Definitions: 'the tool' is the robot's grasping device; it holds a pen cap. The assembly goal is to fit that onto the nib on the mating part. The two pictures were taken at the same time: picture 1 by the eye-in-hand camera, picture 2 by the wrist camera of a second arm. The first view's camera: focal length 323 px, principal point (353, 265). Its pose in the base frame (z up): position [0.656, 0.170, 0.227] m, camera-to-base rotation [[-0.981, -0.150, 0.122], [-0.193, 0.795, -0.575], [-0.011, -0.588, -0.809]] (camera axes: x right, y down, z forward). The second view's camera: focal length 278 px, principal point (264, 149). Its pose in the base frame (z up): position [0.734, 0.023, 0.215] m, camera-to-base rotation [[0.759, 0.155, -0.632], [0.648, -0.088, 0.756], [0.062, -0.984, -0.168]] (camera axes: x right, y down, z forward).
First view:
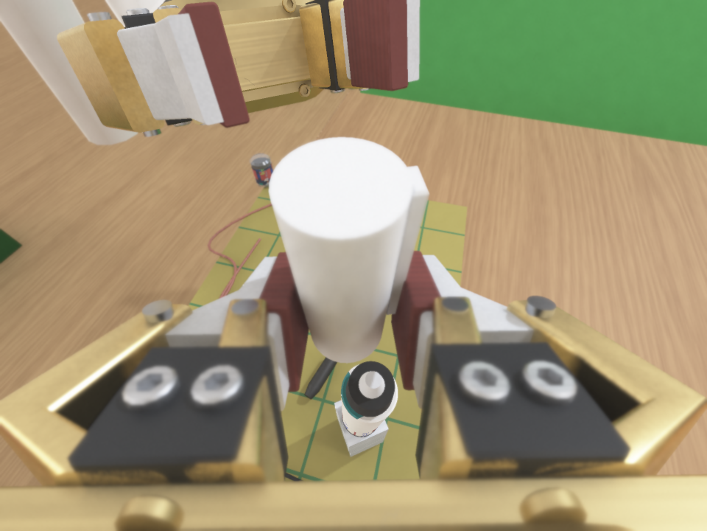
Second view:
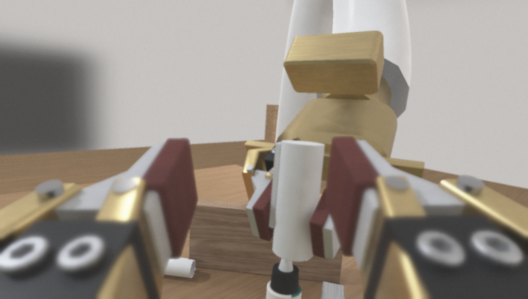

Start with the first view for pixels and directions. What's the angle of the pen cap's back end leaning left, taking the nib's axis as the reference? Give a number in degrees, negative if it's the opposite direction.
1
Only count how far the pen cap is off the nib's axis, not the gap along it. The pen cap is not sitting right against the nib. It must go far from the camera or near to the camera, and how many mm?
Near to the camera, by 11 mm.
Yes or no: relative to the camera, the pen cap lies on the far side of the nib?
Yes
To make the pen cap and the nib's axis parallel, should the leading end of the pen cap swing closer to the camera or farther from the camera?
farther
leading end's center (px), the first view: (346, 327)
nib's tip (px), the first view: (373, 379)
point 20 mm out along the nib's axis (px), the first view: (379, 361)
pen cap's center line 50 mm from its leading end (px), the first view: (341, 201)
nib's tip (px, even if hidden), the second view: (286, 256)
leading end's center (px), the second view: (292, 251)
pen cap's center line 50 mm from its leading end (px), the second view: (302, 150)
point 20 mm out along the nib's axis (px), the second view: (289, 220)
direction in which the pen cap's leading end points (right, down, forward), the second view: [-0.08, 0.99, 0.12]
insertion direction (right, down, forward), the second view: [-0.07, 0.99, 0.08]
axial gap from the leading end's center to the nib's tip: 10 mm
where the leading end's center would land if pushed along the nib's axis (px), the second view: (291, 270)
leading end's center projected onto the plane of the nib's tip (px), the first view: (346, 338)
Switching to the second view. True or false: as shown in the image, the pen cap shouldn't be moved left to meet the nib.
False
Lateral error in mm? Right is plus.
3 mm
